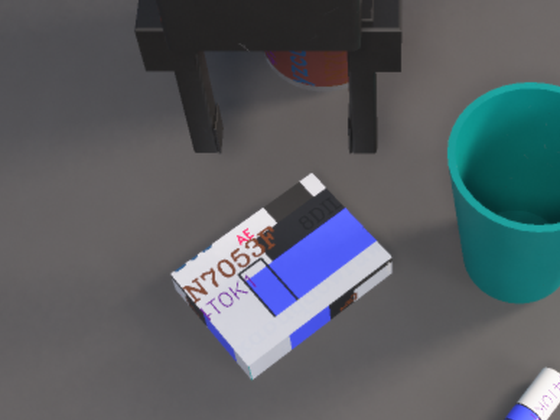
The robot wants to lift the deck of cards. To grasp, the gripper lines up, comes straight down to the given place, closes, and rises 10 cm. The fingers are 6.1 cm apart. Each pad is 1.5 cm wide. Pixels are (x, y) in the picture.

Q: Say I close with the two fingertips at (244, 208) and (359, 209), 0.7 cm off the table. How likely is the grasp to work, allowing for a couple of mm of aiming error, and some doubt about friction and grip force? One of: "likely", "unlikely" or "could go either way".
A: unlikely
